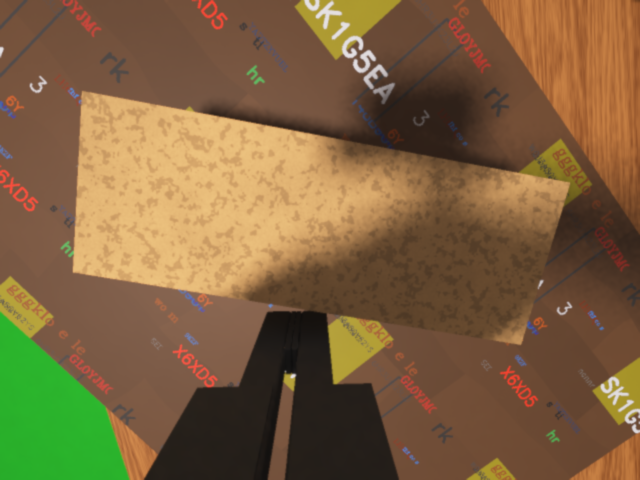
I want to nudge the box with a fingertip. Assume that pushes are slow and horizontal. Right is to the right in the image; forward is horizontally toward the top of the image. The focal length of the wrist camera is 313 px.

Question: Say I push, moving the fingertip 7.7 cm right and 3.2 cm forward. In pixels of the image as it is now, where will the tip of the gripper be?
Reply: [458, 256]

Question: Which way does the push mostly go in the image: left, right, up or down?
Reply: right

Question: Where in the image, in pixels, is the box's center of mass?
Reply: [317, 217]

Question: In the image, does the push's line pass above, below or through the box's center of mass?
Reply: Below it

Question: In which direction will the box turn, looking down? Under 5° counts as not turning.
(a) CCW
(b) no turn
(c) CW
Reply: a

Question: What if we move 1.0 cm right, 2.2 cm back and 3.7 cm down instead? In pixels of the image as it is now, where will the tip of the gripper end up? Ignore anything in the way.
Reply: [316, 328]

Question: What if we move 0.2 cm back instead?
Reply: [296, 324]
